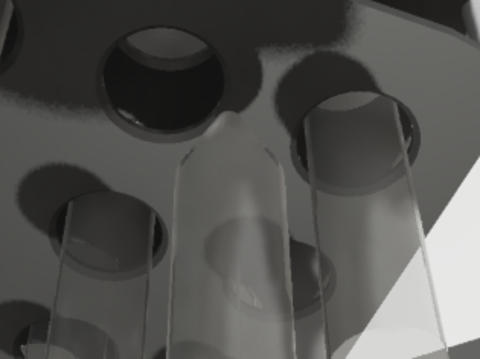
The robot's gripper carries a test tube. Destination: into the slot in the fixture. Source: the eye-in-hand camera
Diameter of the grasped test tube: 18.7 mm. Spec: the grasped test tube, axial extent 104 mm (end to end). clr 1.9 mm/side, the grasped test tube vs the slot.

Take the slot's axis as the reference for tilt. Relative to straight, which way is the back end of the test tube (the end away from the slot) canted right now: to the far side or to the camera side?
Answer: Far side

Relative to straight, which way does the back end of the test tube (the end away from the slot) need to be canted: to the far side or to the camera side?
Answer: Camera side

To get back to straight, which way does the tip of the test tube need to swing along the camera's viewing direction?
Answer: Away from the camera

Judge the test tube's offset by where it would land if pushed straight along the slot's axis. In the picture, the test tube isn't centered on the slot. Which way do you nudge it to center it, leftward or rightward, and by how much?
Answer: Leftward, 12.1 mm

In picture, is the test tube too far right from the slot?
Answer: Yes

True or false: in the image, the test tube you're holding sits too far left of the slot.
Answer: False

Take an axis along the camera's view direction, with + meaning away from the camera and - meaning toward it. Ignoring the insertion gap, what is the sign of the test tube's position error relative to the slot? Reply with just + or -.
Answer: +

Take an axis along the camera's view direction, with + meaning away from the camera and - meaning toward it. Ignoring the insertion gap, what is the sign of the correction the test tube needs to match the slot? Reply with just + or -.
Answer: -
